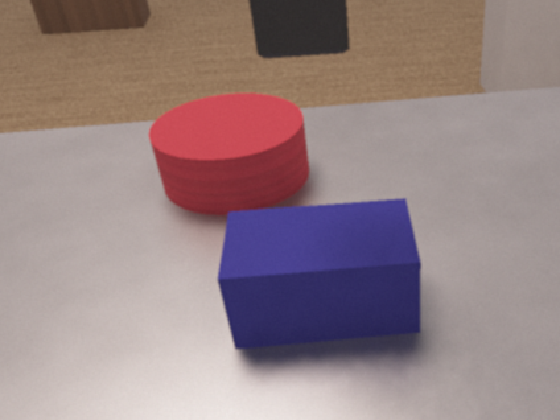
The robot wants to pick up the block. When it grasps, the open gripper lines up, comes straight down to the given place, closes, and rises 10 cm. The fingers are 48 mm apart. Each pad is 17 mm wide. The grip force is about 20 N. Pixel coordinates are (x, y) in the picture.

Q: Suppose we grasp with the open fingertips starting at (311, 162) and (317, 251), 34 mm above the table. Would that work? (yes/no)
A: no
